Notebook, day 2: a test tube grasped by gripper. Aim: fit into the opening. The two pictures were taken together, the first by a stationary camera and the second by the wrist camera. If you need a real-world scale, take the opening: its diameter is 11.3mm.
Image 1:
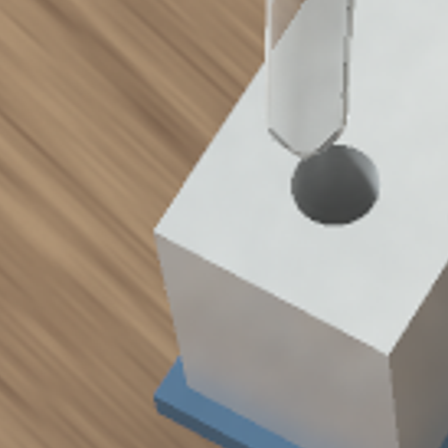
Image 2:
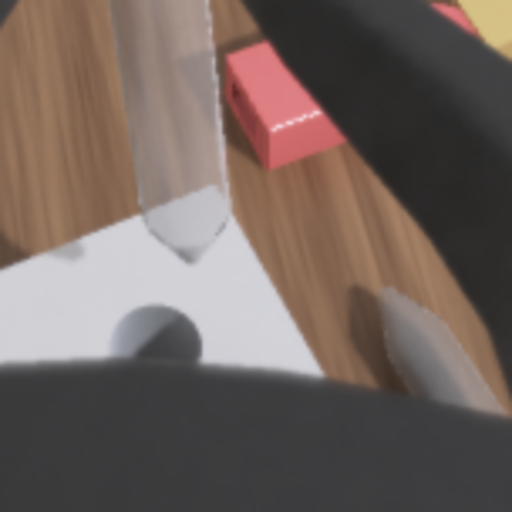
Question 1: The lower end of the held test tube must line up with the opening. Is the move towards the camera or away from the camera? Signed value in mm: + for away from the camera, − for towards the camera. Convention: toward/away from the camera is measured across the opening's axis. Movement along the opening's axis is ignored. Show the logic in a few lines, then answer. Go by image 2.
Image 2: tip at [192, 255], opening at [155, 346]
Image 1: tip at [304, 149], opening at [335, 185]
Let g be the gap along the axis, d the offset away from image 2's camera, and s the offset to the right in image 2
s ≈ 4.5 mm
In image 2 it looks 9.9 mm out along the axis: 0.49 g + 0.87 d - 0.02 s = 9.9
In image 1 it looks 4.7 mm out along the axis: 0.44 g - 0.79 d - 0.42 s = 4.7
Solving: g = 17.7 mm, d = 1.5 mm
Final answer: -1.5

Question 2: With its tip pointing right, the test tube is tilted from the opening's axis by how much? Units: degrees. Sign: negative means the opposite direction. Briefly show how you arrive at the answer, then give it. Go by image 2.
Tip at [192, 255]
30 mm back along its center line: [170, 90]
If it were straight, that would be at [191, 98]
The difference has a component of 21.4 px left
At about 9.54 px/mm, that's 21.4 / 9.54 = 2.2 mm
Its tail end leans asin(2.2 / 30) = 4° that way, so its tip points right
Final answer: 4

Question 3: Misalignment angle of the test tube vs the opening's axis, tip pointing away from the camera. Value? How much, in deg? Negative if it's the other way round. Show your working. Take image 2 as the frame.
If it were straight, the test tube would be seen about 32° from end-on
It's seen about 34° from end-on
Its tail end leans 34 - 32 = 2° away from the camera, so its tip points towards the camera
Final answer: -2

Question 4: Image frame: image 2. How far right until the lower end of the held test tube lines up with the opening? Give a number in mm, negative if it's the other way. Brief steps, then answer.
Tip at [192, 255], opening at [155, 346]
Gap along the axis ≈ 17.6 mm
Pushed straight in, it lands at [192, 334]
Its miss has a component of 37.4 px right
Scale that way ≈ 8.24 px/mm
Offset = 37.4 / 8.24 = 4.5 mm
Final answer: -4.5
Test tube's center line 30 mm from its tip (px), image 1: [309, 29]
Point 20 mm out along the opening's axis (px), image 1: [326, 111]
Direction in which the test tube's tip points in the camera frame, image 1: [-0.05, 0.36, 0.93]
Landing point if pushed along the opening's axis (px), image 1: [313, 213]
